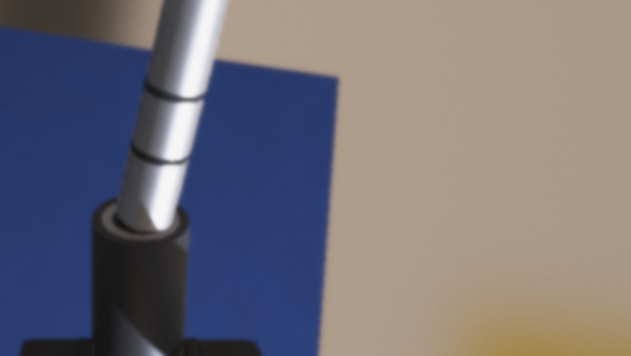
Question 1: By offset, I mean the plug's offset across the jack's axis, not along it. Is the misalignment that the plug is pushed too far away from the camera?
No
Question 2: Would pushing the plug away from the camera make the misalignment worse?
No
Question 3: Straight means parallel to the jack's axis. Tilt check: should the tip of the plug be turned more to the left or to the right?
right
